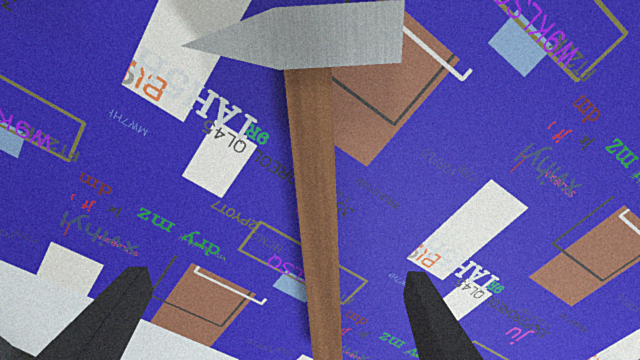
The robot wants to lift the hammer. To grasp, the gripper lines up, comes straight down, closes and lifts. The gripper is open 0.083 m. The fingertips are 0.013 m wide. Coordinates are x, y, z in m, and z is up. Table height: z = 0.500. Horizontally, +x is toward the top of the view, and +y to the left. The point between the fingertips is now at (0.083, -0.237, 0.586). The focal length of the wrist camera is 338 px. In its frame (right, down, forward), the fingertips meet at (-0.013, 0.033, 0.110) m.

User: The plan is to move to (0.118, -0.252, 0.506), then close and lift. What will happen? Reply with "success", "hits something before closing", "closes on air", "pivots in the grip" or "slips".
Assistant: success

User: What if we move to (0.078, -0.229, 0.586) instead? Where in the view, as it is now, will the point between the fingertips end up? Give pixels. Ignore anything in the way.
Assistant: (256, 292)

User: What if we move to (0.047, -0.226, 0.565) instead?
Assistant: (263, 306)

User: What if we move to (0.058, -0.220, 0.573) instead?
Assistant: (243, 304)

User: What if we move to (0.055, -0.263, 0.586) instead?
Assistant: (356, 336)
